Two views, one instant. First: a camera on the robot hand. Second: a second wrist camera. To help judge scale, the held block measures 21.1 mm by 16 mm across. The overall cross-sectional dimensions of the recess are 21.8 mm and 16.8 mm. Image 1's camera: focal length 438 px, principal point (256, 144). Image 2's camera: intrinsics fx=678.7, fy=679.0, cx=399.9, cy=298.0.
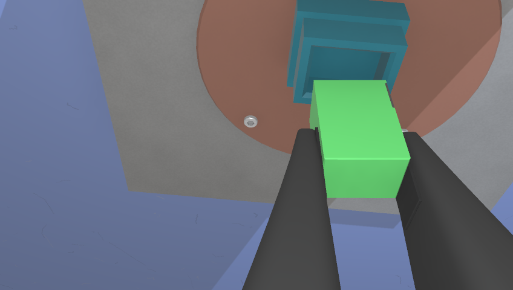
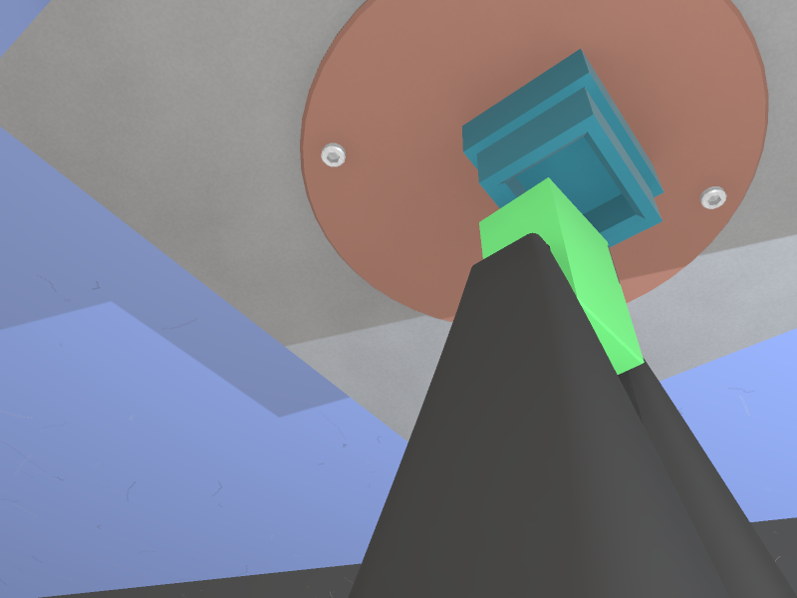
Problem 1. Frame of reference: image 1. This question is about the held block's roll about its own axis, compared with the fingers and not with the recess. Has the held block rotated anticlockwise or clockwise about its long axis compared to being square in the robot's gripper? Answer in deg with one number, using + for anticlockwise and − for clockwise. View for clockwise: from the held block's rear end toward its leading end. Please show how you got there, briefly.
Across its leading end, its midline runs from (311, 100) to (380, 100)
Square in the fingers, that would run from (311, 99) to (379, 101)
So it's rolled about 2° anticlockwise
Answer: 2
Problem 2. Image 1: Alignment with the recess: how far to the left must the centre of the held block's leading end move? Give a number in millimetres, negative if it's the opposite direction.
-1.2
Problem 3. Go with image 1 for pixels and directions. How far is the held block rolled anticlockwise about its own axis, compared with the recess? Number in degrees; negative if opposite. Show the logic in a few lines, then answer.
Across its leading end, its midline runs from (311, 100) to (380, 100)
Matched to the recess, that would run from (311, 98) to (379, 102)
So it's rolled about 4° anticlockwise
Answer: 4
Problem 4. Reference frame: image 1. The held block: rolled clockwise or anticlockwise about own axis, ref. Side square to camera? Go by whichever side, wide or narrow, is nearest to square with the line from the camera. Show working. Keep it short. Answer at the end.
Across its leading end, its midline runs from (311, 100) to (380, 100)
Square to the camera, that would run from (311, 107) to (380, 92)
So it's rolled about 17° clockwise
Answer: clockwise
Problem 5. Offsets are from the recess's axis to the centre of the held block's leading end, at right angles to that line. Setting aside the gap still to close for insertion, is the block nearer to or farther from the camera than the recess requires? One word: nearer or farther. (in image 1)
farther
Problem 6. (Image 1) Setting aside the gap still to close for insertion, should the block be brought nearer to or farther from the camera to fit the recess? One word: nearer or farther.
nearer
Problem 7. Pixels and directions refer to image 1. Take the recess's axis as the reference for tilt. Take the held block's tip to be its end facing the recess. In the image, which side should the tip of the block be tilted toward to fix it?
Right
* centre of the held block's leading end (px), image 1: (345, 100)
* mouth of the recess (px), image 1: (346, 76)
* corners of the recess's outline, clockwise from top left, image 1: (314, 49), (391, 55), (375, 100), (306, 94)
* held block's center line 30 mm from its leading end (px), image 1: (361, 175)
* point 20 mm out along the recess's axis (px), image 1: (353, 121)
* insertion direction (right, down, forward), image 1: [0.06, -0.72, 0.69]
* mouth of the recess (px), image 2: (572, 202)
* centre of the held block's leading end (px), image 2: (543, 231)
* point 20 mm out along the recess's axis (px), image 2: (588, 270)
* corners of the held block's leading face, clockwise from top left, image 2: (478, 221), (548, 176), (607, 240), (539, 278)
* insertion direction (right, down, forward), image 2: [0.04, -0.69, 0.72]
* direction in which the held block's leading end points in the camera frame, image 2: [0.01, -0.72, 0.70]
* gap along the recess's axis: 2.5 mm
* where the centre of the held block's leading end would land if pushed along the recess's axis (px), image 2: (542, 223)
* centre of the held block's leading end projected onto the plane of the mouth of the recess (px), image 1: (345, 95)
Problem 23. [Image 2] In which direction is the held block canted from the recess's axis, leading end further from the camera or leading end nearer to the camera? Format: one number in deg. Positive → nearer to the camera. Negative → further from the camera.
3
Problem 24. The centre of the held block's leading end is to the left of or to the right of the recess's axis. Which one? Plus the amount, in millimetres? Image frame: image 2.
left, 6.4 mm
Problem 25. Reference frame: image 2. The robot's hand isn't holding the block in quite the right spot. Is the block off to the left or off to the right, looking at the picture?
It's off to the left.
